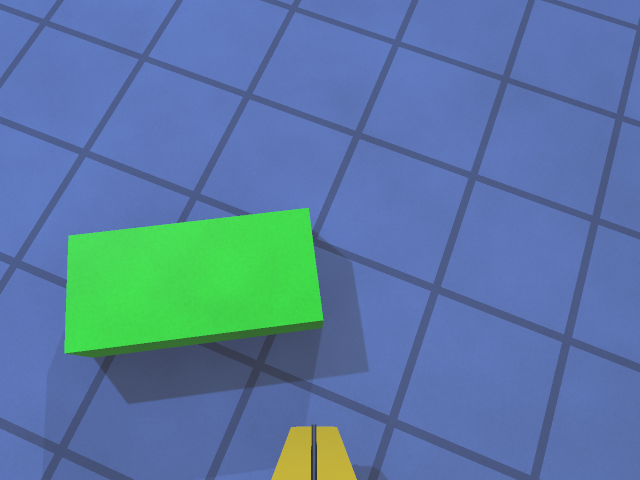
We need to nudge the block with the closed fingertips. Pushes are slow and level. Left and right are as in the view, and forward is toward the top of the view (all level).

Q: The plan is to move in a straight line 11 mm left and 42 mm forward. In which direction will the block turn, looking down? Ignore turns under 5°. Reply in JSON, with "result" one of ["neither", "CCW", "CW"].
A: {"result": "CCW"}

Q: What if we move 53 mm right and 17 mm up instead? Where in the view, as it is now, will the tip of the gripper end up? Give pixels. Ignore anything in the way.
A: [526, 442]
